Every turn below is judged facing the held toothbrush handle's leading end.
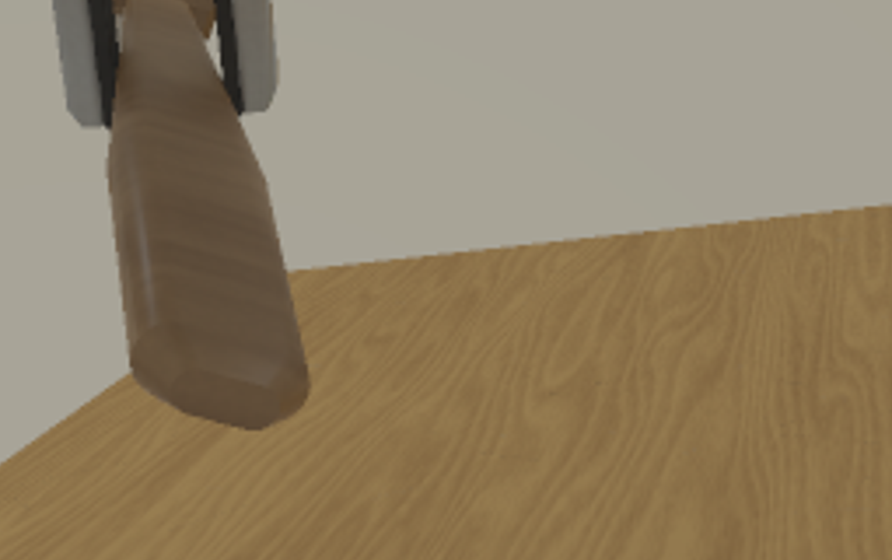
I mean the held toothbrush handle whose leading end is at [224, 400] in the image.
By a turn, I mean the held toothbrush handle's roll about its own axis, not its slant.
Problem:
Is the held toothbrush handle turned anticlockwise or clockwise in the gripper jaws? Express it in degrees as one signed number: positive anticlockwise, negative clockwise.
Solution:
-25
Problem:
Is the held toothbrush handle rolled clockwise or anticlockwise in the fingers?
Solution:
Clockwise
